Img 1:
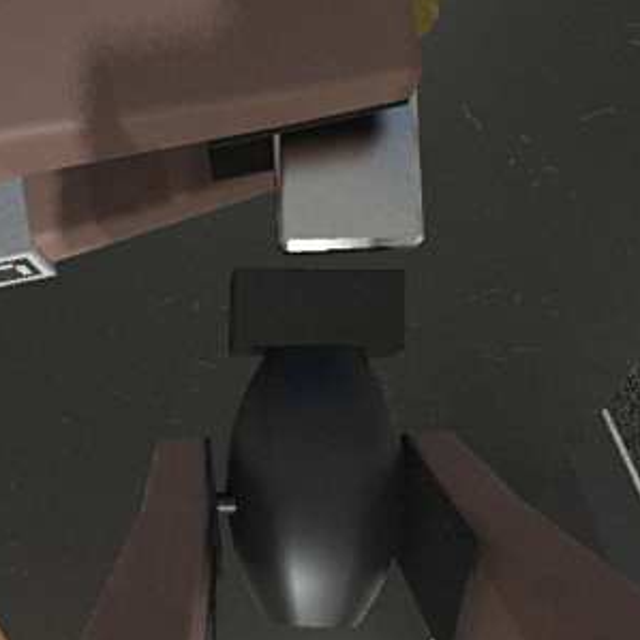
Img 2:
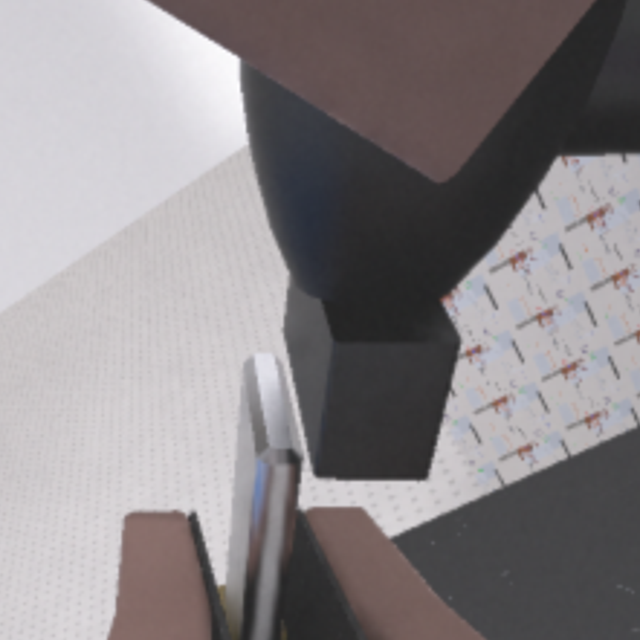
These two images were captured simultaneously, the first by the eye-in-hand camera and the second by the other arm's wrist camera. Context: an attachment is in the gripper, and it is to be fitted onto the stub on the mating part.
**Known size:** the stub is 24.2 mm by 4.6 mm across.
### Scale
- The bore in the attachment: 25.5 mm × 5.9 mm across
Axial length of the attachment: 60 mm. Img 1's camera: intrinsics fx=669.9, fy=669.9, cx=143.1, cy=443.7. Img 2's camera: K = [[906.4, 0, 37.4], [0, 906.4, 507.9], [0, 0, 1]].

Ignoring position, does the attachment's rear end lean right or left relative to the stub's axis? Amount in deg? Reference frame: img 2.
right, 1°

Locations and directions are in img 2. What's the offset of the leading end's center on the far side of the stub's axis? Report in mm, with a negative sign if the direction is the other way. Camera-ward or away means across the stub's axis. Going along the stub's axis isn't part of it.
-3.5

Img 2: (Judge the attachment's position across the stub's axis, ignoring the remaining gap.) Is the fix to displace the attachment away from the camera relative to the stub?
Yes

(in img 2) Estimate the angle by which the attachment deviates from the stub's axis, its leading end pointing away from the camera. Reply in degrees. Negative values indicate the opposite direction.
+3
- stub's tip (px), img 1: x=349, y=250
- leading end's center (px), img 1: x=314, y=277
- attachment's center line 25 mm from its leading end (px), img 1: x=312, y=416
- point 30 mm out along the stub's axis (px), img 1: x=356, y=426
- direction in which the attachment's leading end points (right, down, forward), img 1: [0.03, -1.00, 0.05]
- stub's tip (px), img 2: x=271, y=396
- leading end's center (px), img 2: x=345, y=396
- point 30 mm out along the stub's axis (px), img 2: x=301, y=93
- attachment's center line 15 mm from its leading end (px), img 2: x=369, y=252
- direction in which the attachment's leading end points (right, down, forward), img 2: [0.06, 0.79, 0.61]
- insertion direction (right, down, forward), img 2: [0.06, 0.82, 0.56]
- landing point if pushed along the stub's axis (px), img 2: x=342, y=418
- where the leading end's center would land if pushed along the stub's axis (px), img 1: x=313, y=263

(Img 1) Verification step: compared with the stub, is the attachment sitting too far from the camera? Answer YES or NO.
YES
